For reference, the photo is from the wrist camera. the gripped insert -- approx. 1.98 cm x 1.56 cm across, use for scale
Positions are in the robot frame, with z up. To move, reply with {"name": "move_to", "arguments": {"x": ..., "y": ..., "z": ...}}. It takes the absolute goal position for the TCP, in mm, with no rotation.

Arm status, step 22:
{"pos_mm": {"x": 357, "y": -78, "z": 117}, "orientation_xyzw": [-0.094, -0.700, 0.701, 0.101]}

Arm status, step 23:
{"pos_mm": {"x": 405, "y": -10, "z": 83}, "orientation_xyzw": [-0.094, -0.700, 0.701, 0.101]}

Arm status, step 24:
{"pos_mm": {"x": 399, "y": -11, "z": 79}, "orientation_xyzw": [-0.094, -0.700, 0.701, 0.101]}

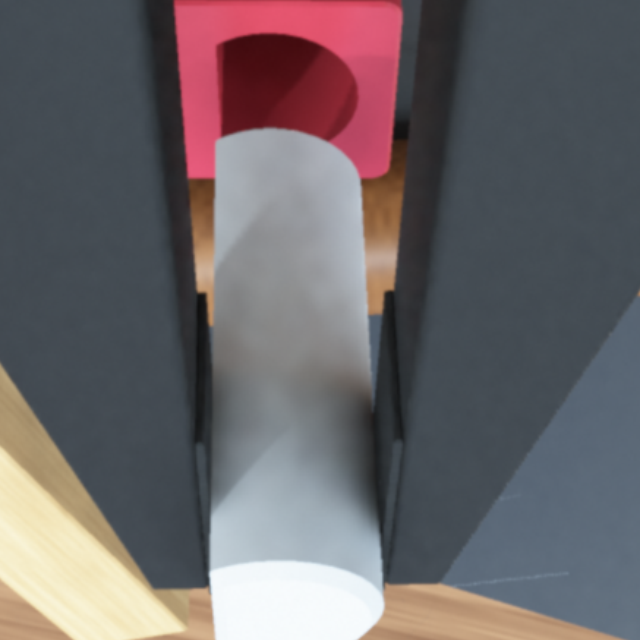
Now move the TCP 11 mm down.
{"name": "move_to", "arguments": {"x": 399, "y": -11, "z": 68}}
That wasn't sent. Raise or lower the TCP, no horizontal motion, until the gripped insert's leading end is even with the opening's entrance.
{"name": "move_to", "arguments": {"x": 399, "y": -11, "z": 66}}
